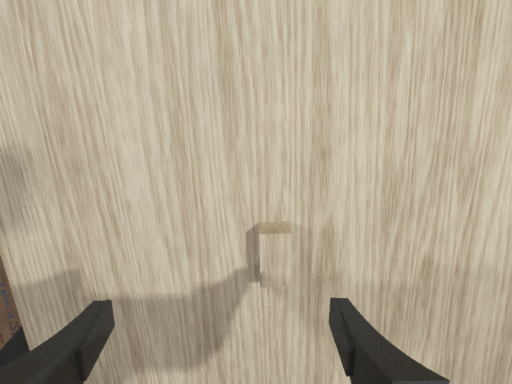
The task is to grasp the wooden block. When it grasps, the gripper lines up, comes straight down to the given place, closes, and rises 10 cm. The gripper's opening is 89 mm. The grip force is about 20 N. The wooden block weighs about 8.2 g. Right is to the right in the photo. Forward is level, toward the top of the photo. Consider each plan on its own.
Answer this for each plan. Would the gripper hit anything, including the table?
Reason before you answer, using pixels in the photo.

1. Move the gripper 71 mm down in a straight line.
Path of the gripper's tip: (222, 311) to (229, 237)
Height above the table: 90 mm to 19 mm
Nothing is in the way.
Answer: No

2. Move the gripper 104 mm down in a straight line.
Path of the gripper's tip: (222, 311) to (231, 216)
Height above the table: 90 mm to -13 mm
After 90 mm, a finger hits the table at (160, 216).
Answer: Yes

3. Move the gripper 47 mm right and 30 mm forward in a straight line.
Path of the gripper's tip: (222, 311) to (339, 244)
Height above the table: 90 mm to 90 mm
Nothing is in the way.
Answer: No
